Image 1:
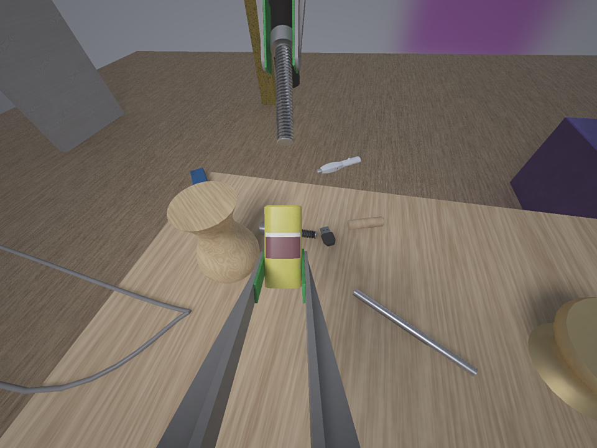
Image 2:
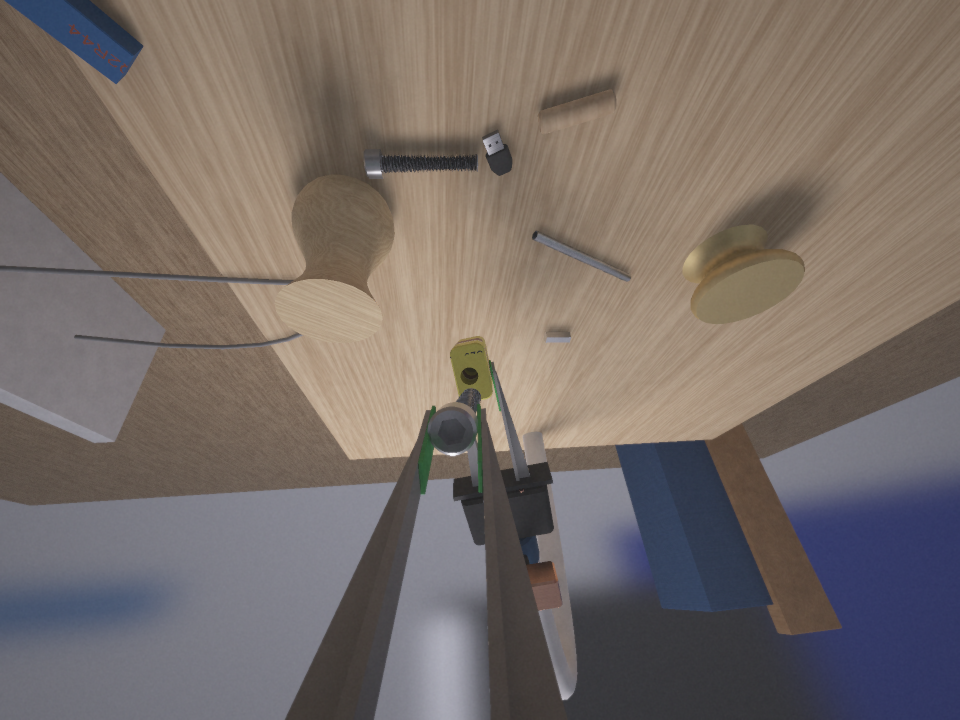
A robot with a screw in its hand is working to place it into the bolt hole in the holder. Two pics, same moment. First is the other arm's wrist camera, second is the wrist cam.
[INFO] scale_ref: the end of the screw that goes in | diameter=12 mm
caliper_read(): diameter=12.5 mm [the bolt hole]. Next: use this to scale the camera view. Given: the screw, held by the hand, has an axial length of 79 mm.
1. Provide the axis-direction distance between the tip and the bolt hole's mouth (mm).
43.4 mm
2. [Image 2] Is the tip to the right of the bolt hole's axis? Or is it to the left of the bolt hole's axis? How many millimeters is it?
right, 3.5 mm
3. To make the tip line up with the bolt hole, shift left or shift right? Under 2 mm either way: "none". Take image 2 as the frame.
left
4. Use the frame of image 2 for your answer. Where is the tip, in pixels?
(471, 397)
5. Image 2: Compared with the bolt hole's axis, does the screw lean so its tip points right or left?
right
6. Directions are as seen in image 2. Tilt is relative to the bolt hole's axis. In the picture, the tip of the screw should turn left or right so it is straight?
left
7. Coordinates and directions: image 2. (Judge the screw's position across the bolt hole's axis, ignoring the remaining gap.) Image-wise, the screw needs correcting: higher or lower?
Higher
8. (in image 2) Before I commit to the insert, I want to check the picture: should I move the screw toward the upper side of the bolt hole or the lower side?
Move it toward the upper side in the picture.
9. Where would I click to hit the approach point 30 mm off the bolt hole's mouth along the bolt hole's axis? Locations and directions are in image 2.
(466, 385)
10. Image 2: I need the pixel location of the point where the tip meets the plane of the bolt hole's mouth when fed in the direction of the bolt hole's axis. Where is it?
(474, 381)
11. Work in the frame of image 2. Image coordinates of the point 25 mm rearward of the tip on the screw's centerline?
(466, 405)
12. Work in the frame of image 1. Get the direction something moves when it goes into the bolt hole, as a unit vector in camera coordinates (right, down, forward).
[0.00, 1.00, 0.02]
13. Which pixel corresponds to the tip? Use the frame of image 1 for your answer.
(285, 142)
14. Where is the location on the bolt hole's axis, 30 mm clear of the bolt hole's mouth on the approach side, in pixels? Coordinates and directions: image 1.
(281, 164)
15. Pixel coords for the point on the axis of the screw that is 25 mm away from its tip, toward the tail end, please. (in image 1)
(284, 107)
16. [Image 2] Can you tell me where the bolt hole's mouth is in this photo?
(469, 376)
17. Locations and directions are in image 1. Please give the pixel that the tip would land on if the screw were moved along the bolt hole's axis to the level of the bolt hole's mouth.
(285, 206)
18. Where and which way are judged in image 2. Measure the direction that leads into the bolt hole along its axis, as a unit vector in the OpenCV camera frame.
[0.02, -0.15, 0.99]
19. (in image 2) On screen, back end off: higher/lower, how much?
Higher, 6°
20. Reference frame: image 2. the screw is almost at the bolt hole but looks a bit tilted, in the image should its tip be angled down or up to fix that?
its tip should be angled up.
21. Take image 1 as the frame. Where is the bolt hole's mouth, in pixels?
(282, 206)
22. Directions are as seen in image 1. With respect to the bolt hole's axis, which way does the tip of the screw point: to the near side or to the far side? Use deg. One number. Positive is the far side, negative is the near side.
-6
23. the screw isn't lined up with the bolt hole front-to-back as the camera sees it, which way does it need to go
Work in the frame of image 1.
back, away from the camera
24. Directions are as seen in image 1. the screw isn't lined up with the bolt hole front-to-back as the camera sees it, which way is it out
forward, toward the camera
